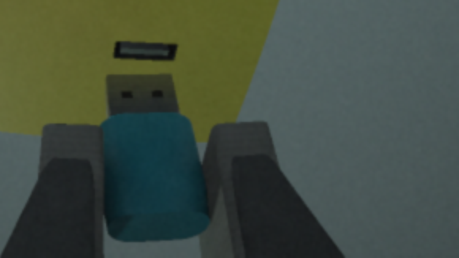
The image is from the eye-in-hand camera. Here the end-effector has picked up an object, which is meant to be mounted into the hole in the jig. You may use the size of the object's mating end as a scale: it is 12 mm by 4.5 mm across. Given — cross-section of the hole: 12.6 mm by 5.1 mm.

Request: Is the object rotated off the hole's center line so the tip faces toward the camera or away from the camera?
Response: Away

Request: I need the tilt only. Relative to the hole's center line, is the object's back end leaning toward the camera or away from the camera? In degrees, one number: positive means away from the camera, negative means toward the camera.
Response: -5

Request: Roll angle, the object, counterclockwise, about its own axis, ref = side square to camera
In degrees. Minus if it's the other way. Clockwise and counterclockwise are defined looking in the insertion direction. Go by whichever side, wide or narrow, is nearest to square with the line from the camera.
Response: -10

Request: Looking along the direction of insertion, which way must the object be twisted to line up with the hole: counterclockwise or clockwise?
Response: clockwise

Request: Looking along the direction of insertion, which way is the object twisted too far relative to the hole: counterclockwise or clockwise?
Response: counterclockwise

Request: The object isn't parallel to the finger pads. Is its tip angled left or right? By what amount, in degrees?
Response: 2° left

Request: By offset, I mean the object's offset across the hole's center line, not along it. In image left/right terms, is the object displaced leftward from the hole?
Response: Yes

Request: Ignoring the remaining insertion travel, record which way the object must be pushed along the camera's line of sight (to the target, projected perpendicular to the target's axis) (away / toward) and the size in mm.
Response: Away, 2.6 mm

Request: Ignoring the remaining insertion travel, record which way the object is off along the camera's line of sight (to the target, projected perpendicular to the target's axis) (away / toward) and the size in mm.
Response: Toward, 2.6 mm
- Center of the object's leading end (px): (138, 82)
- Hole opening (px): (145, 51)
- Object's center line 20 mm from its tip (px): (149, 163)
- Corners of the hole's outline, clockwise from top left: (115, 40), (178, 43), (174, 61), (112, 58)
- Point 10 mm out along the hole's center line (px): (148, 87)
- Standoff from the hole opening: 10.9 mm
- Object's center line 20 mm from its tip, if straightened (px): (144, 170)
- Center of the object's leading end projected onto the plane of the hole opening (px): (135, 42)
